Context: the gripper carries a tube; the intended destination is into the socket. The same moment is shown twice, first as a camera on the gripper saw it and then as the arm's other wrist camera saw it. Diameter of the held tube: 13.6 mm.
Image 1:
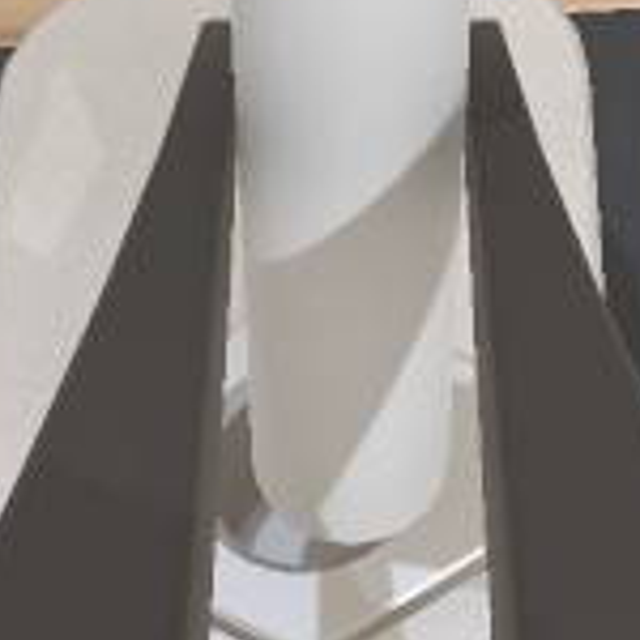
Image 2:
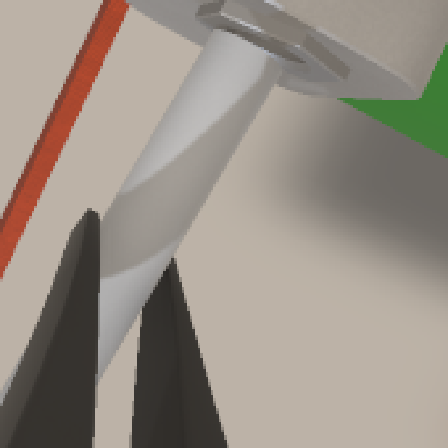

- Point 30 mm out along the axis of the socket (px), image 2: (191, 210)
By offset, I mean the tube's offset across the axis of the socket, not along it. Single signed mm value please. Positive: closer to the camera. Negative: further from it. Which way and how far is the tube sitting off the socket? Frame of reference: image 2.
1.2
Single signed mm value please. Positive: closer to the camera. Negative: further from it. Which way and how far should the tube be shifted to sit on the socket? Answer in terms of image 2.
-1.2
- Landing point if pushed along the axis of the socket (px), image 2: (252, 41)
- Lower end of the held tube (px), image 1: (350, 451)
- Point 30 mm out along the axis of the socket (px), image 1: (257, 236)
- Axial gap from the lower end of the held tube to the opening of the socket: 1.7 mm
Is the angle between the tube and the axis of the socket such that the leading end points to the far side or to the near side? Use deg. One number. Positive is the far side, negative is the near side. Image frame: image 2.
1.3
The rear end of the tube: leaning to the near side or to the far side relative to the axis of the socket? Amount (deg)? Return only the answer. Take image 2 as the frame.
Near side, 1.3°
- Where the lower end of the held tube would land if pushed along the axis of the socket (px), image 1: (353, 463)
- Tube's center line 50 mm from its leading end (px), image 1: (351, 31)
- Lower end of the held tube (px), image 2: (247, 50)
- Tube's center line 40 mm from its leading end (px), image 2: (127, 255)
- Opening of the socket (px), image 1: (306, 462)
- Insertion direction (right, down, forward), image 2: [0.43, -0.90, -0.03]
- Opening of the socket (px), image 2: (267, 50)
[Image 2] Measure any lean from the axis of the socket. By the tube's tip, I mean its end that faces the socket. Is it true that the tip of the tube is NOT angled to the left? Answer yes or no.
yes
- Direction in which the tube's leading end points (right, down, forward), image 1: [-0.02, 0.67, 0.75]
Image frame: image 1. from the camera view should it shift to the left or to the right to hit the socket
to the left
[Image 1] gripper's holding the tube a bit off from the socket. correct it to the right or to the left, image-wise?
to the left
